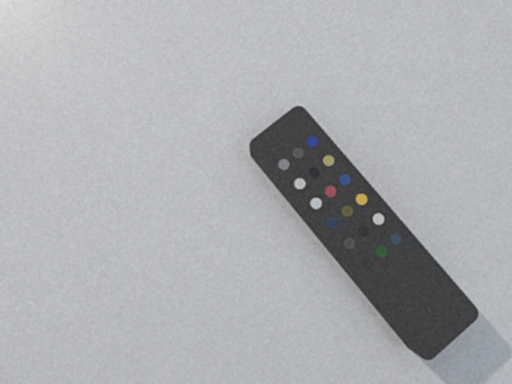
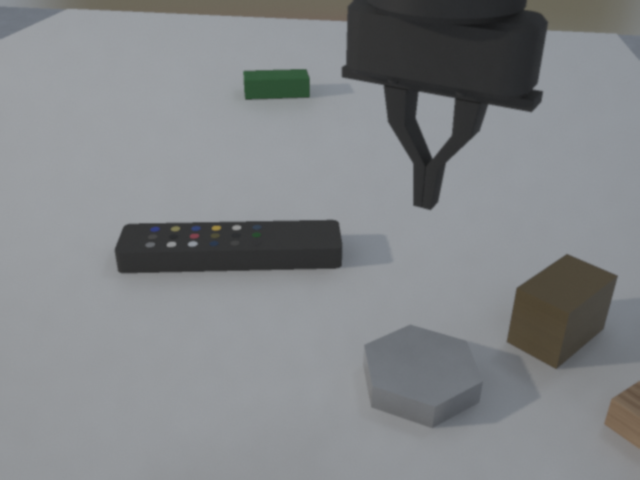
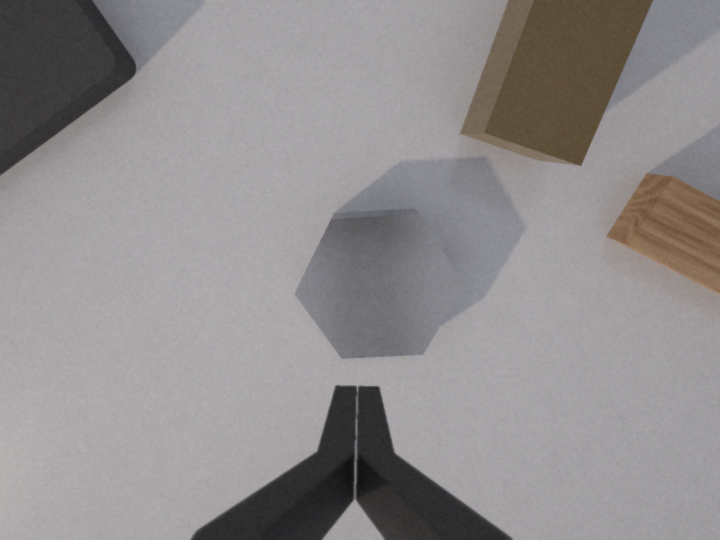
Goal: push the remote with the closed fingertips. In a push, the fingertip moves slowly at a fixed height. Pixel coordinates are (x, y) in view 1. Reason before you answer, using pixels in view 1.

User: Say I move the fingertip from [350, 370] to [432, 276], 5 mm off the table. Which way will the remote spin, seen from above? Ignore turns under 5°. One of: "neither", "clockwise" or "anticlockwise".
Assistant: Center of mass: [355, 226]
Looking along the push, its line passes 58 mm right of the center of mass.
Pushing on the right turns it counterclockwise.
Answer: anticlockwise
